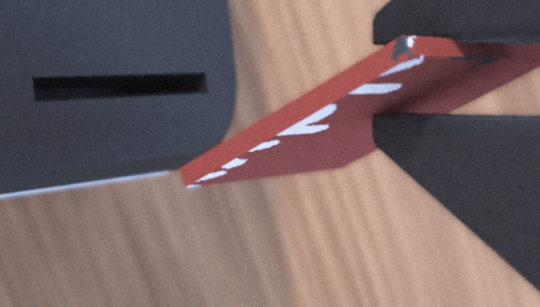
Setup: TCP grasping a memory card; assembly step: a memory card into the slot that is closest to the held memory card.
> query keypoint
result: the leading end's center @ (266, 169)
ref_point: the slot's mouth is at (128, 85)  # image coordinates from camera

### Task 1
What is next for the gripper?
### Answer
Tilt the memory card's back end 16 degrees down in the image and 3 degrees away from the camera, pivoting on its leading end. Roll it 2 degrees counterclockwise, as seen from its back end. Move the memory card 11.8 mm up in the image and 6.9 mm towards the camera. Then slide it straight in.
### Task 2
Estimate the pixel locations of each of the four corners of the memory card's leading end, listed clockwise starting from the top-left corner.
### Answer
(178, 169), (335, 153), (340, 169), (183, 188)
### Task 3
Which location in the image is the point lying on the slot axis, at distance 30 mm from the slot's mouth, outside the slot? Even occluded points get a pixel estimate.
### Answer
(332, 44)
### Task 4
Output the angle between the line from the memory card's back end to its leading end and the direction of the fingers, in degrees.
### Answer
24 degrees
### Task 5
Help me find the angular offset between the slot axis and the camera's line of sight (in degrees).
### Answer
40 degrees
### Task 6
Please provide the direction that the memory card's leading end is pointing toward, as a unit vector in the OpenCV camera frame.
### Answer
[-0.72, 0.40, 0.57]
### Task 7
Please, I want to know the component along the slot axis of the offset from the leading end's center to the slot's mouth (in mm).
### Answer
12.7 mm
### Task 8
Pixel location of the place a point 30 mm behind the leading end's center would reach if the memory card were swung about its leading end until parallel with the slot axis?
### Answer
(500, 142)
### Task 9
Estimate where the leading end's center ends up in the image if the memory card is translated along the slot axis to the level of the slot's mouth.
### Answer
(188, 178)
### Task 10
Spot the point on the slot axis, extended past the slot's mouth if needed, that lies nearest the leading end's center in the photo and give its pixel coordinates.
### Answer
(206, 69)
